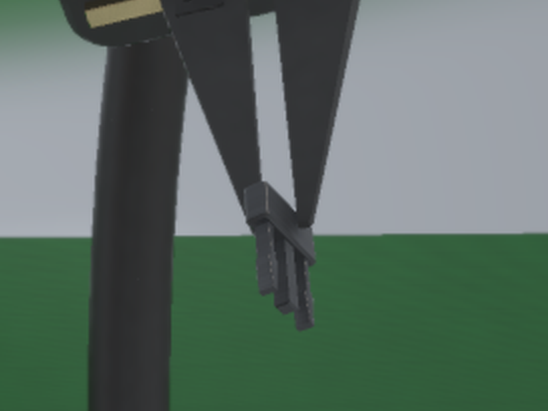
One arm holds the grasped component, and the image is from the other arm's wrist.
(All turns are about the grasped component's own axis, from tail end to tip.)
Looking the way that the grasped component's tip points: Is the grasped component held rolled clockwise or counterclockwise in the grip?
Clockwise
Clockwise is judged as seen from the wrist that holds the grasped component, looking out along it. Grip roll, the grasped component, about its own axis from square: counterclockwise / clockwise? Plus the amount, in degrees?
21° clockwise
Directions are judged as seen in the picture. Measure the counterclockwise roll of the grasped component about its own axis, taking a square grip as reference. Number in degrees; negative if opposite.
21
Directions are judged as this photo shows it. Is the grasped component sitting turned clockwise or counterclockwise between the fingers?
Counterclockwise
